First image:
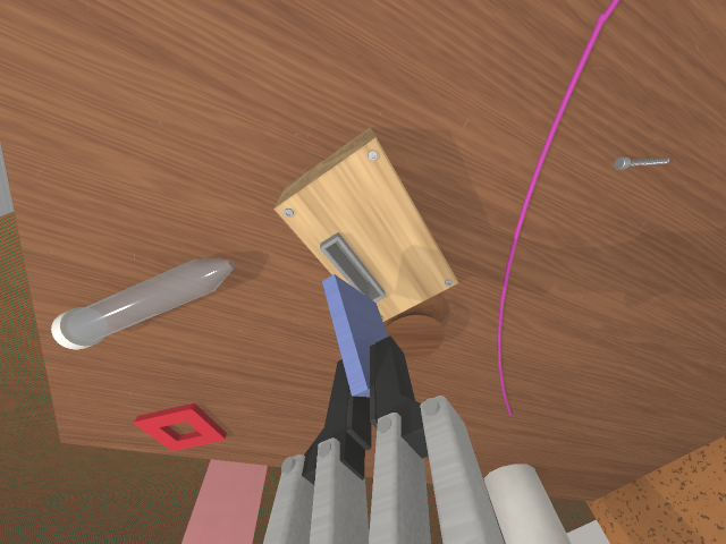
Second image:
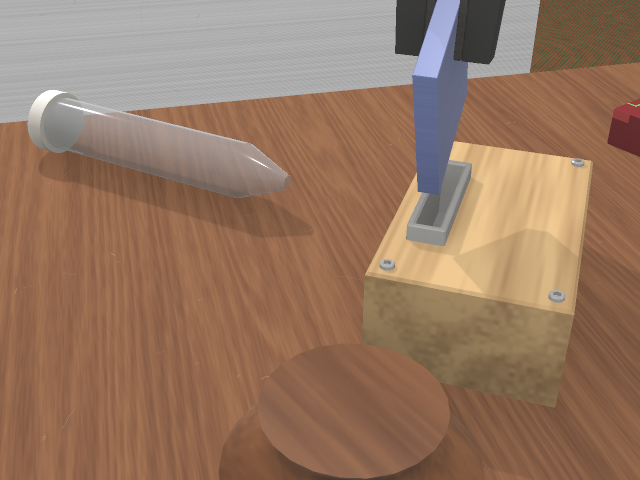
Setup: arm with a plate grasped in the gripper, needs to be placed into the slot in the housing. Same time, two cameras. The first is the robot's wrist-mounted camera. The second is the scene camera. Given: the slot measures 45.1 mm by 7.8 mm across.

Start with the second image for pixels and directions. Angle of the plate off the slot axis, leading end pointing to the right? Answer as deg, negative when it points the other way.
4
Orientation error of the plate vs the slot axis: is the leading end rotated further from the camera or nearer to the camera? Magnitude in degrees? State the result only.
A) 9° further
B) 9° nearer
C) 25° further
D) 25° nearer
C
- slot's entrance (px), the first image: (354, 274)
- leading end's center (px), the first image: (352, 293)
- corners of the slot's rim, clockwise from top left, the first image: (325, 249), (337, 242), (380, 296), (370, 302)
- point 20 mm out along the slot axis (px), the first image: (356, 296)
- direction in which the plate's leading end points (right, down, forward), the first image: [-0.30, -0.79, 0.54]
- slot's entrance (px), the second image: (441, 191)
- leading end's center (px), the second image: (443, 141)
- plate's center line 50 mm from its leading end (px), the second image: (442, 25)
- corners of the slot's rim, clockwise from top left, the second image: (443, 161), (465, 164), (439, 226), (415, 222)
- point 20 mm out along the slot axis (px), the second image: (446, 138)
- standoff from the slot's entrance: 17.9 mm
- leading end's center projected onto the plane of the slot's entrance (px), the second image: (438, 188)
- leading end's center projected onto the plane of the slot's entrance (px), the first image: (351, 273)
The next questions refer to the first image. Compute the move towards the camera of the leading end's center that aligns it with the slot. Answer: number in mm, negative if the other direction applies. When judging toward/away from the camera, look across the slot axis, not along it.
-0.7
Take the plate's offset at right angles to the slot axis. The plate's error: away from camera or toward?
Toward the camera.
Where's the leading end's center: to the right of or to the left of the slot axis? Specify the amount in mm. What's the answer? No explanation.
left, 2.0 mm
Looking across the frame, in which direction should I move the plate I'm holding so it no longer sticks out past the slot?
To the right.
